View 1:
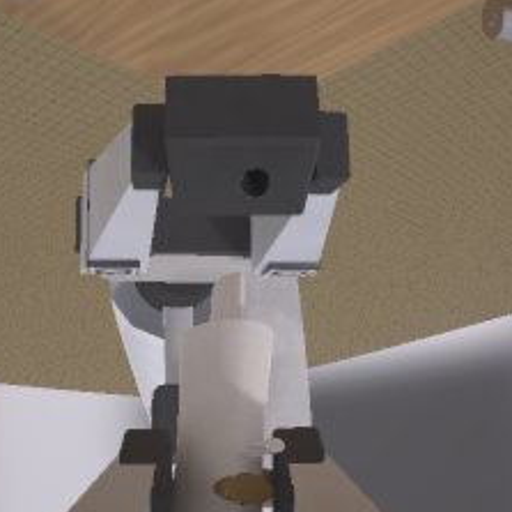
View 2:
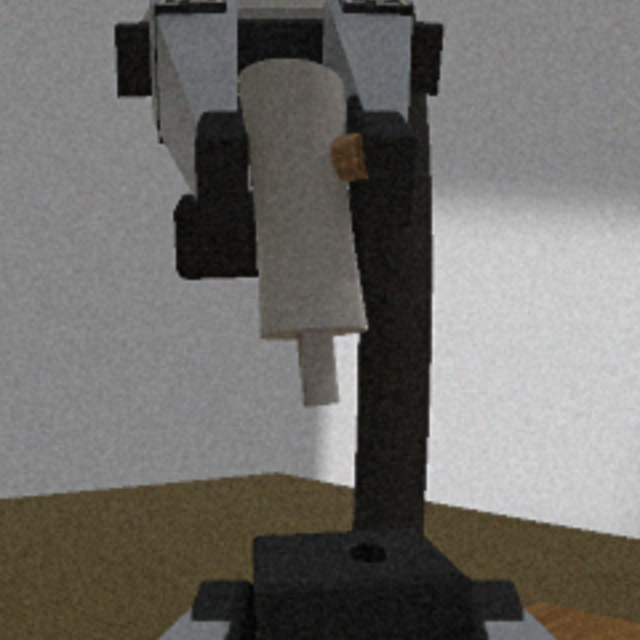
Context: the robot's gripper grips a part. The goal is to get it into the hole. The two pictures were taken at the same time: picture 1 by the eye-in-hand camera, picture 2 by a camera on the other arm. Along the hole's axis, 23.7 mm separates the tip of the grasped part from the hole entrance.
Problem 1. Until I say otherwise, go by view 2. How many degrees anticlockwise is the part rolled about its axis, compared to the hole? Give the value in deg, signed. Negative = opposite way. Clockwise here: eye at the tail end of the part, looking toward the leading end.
-25.5

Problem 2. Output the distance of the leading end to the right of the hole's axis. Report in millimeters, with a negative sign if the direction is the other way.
-7

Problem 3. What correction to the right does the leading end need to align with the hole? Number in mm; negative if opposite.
7

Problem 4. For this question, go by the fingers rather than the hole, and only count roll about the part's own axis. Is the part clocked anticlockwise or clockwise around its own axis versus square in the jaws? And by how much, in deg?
Clockwise, 25.5°

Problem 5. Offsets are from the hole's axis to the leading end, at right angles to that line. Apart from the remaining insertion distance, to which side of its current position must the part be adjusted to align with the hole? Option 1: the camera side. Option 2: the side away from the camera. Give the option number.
1

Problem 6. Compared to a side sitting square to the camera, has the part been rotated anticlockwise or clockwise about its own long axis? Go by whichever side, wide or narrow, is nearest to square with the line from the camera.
Clockwise

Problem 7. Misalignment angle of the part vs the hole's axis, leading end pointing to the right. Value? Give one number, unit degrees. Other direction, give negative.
4.2

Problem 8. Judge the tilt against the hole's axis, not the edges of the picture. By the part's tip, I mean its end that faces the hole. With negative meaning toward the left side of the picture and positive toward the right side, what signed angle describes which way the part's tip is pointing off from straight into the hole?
+4.2°
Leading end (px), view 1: x=228, y=281
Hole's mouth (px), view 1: x=255, y=184
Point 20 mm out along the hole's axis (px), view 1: x=258, y=271
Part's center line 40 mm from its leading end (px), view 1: x=216, y=485
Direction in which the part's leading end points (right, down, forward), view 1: [0.06, -0.92, 0.38]
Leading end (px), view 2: x=322, y=405
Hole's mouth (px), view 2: x=367, y=552
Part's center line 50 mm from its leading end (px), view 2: x=293, y=109
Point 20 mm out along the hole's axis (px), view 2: x=364, y=428
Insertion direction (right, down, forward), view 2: [0.03, 1.00, 0.08]
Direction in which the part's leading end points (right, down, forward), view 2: [0.10, 0.99, 0.04]
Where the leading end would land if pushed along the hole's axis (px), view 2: x=326, y=548
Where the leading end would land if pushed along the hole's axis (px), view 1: x=227, y=174

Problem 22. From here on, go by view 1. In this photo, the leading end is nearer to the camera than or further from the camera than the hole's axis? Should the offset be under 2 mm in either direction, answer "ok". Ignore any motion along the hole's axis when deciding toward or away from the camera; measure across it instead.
Nearer

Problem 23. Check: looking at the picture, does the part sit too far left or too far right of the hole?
Too far left

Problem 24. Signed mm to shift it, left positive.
-6 mm
